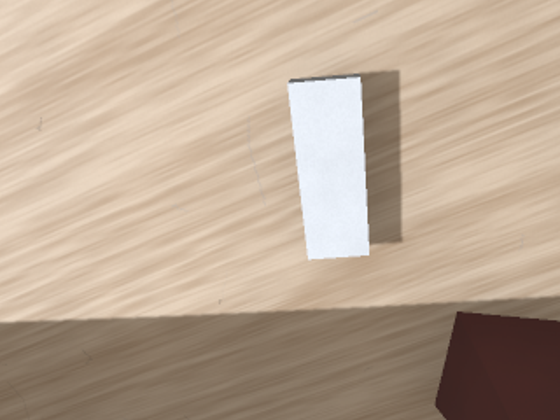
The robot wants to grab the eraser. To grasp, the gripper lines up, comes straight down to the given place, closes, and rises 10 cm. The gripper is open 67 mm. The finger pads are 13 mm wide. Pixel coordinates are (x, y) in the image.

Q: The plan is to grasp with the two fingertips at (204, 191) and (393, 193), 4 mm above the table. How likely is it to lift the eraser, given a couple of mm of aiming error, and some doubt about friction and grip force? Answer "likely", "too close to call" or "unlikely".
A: likely
